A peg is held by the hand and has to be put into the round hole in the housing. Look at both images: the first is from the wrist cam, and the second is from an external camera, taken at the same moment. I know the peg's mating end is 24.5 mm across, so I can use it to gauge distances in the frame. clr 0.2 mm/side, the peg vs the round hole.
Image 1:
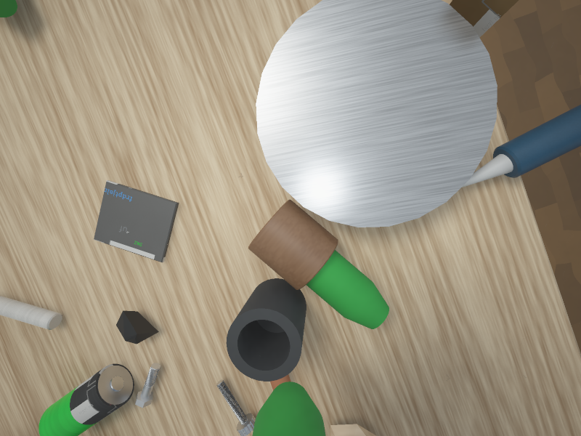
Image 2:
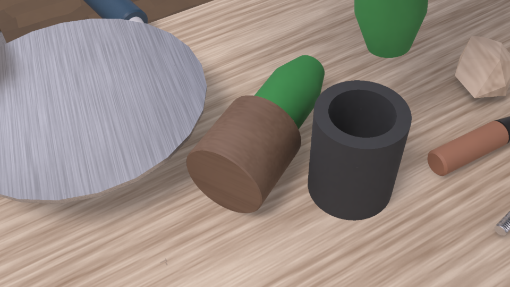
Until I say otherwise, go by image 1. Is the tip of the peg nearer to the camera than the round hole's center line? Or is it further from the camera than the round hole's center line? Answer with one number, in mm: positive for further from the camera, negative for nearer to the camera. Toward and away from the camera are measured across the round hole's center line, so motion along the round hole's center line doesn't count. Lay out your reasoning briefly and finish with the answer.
Image 1: tip at x=289, y=401, round hole at x=263, y=345
Image 2: tip at x=388, y=45, round hole at x=362, y=112
Let g be the gap along the axis, d the offset away from image 1's camera, and s the offset to the right in image 1
s ≈ 16.7 mm
In image 1 it looks 15.2 mm out along the axis: 0.53 g + 0.84 d - 0.09 s = 15.2
In image 2 it looks 25.6 mm out along the axis: 0.72 g + 0.13 d + 0.69 s = 25.6
Solving: g = 18.0 mm, d = 8.5 mm
=> +8.5

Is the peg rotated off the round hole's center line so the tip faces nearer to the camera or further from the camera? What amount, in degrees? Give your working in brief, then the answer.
If it were straight, the peg would be seen about 39° from end-on
It's seen about 33° from end-on
Its rear end leans 39 - 33 = 6° nearer to the camera, so its tip points further from the camera
=> further, 6 degrees

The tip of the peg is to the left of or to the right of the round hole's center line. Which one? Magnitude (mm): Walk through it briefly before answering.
Tip at x=289, y=401, round hole at x=263, y=345
Gap along the axis ≈ 18.1 mm
Pushed straight in, it lands at x=293, y=371
Its miss has a component of 35.9 px to the right
Scale that way ≈ 2.15 px/mm
Offset = 35.9 / 2.15 = 16.7 mm
=> right, 16.7 mm

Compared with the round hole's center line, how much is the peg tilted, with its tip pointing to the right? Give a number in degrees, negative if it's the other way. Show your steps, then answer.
Tip at x=289, y=401
10 mm back along its center line: x=289, y=419
If it were straight, that would be at x=286, y=421
The difference has a component of 2.1 px to the right
At about 2.76 px/mm, that's 2.1 / 2.76 = 0.8 mm
Its rear end leans asin(0.8 / 10) = 5° that way, so its tip points to the left
=> -5
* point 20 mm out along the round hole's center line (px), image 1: x=253, y=373
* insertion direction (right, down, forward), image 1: [0.10, -0.09, 0.99]
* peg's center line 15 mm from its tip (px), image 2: x=390, y=8
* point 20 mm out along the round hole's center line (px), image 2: x=369, y=71
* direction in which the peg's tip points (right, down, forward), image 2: [0.13, 0.72, 0.68]
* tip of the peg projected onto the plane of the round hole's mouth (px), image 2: x=381, y=82
